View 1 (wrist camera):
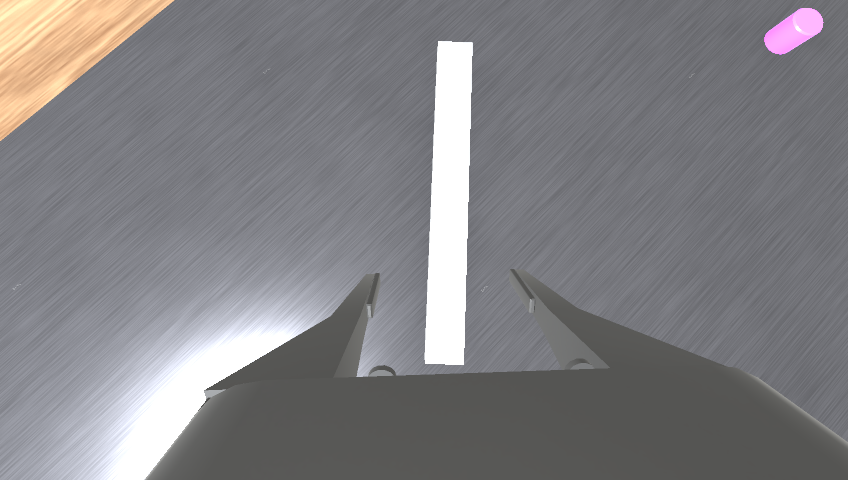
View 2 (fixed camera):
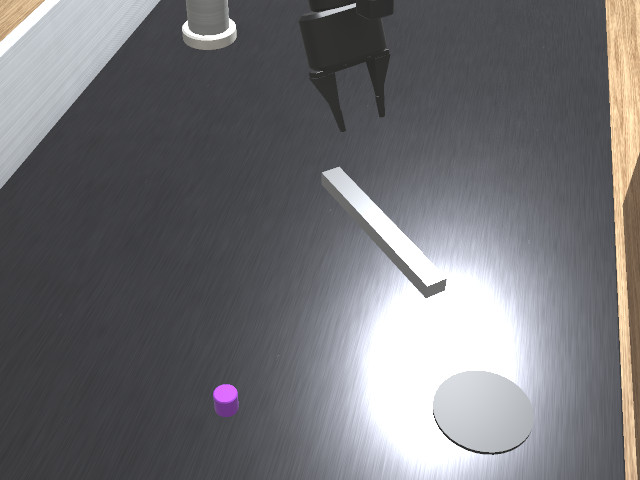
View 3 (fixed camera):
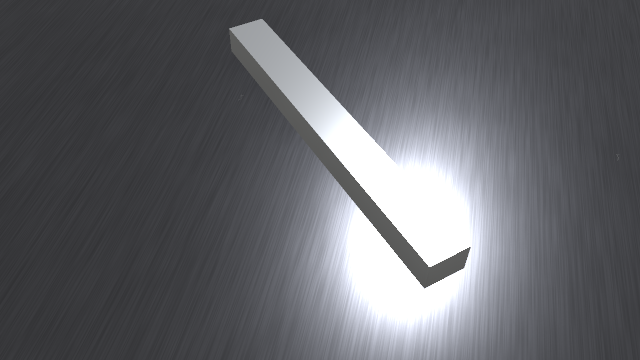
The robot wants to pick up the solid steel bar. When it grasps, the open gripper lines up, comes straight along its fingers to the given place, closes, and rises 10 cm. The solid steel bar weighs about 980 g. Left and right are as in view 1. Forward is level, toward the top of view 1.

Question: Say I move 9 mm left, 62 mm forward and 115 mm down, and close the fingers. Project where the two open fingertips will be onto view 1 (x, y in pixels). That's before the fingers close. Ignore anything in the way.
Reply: (388, 197) and (455, 195)

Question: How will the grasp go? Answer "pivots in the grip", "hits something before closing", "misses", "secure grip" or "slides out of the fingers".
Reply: hits something before closing
